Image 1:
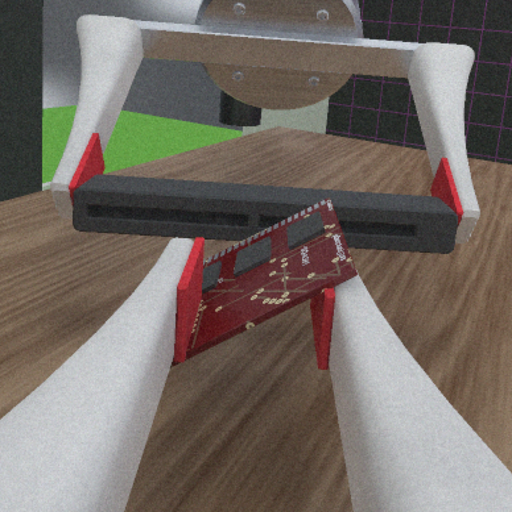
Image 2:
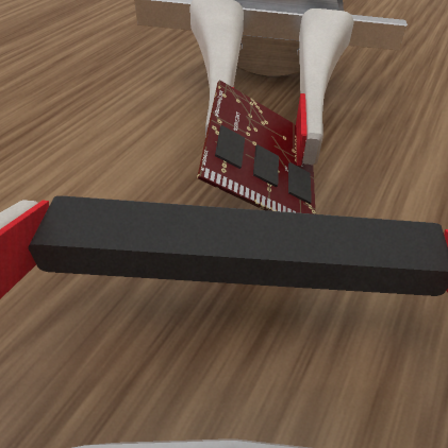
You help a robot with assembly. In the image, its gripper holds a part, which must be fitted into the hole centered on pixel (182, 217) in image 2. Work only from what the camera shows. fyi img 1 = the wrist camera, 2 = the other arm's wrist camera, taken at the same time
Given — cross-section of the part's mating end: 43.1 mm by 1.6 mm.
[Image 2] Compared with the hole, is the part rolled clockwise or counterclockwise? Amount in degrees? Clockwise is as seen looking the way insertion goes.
counterclockwise, 32 degrees
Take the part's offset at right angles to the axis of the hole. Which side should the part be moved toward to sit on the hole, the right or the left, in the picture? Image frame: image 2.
left
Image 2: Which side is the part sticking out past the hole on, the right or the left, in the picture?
right
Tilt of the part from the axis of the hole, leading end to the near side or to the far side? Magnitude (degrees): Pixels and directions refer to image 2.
0 degrees
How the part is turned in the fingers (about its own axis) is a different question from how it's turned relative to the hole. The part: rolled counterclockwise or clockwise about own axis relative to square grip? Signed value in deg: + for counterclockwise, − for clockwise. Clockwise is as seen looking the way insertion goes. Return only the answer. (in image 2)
32
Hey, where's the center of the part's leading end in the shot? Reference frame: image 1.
[259, 235]
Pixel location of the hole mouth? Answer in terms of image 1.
[337, 227]
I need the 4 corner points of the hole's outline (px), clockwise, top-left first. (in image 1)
[259, 216], [416, 226], [414, 237], [258, 227]
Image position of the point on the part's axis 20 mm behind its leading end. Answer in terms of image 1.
[257, 264]
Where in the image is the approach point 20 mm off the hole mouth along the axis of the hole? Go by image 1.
[347, 253]
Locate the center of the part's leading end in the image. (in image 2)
[260, 207]
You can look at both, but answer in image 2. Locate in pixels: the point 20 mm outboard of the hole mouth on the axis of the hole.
[193, 166]
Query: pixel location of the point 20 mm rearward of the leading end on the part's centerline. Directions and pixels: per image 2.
[263, 159]
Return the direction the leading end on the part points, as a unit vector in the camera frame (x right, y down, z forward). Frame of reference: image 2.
[-0.01, 0.67, -0.74]
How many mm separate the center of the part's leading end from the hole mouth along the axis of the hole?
6.9 mm
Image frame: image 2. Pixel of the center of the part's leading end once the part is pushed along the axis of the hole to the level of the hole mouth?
[259, 225]
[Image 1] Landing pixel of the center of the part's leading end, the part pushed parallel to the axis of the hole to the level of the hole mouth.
[259, 226]
